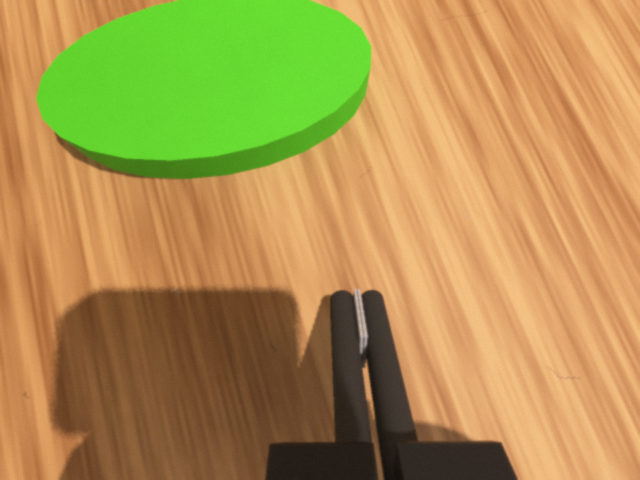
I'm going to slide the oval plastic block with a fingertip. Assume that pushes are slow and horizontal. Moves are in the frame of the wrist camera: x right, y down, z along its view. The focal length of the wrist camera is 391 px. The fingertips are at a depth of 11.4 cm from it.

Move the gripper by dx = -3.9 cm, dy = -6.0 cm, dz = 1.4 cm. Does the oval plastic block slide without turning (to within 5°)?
Yes

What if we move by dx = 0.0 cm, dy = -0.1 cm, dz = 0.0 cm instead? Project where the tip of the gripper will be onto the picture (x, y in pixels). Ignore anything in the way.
(356, 301)
